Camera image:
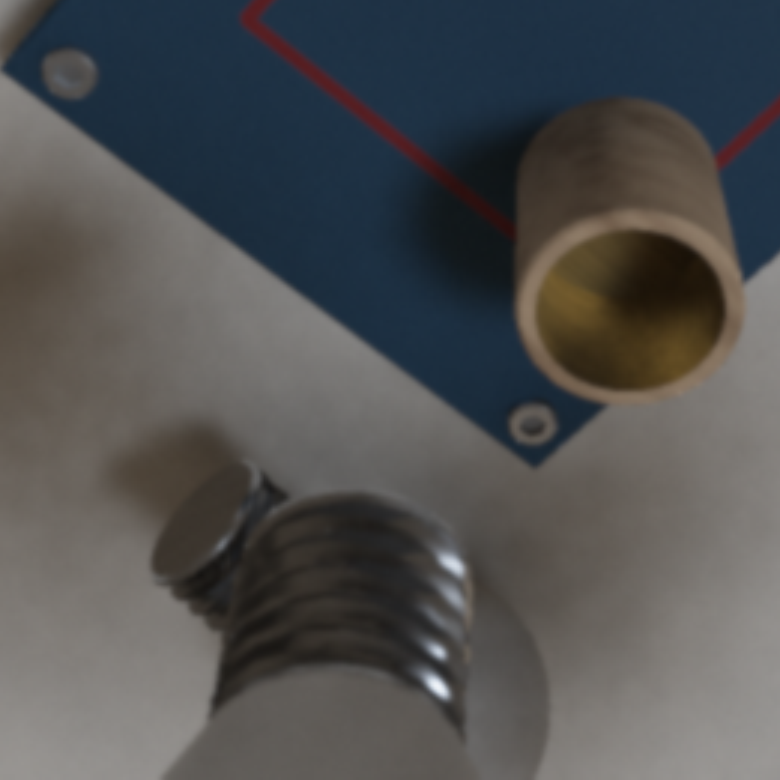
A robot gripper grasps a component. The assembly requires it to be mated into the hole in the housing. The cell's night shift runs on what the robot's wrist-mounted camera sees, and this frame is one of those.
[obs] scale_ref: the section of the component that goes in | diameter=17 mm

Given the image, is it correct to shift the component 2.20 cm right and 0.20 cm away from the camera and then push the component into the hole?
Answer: No. Tilt the component's back end 3.6° toward the camera, pivoting on its leading end. Then make that move, and slide it straight in.
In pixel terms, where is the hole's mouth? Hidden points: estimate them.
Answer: (630, 312)
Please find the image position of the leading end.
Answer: (356, 569)
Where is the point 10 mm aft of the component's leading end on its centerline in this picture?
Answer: (343, 679)
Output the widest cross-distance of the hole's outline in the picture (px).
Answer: 191 px
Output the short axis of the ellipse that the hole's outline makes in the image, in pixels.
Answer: 162 px
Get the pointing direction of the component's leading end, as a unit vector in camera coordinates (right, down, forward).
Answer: [-0.01, -0.47, 0.88]
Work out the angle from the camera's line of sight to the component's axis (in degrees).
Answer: 45.0°
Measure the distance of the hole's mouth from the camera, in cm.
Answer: 15.5 cm
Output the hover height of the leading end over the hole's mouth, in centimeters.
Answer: 3.76 cm
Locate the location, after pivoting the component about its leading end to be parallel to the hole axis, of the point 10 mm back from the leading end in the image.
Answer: (341, 672)
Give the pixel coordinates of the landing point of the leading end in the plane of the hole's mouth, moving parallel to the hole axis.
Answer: (394, 291)
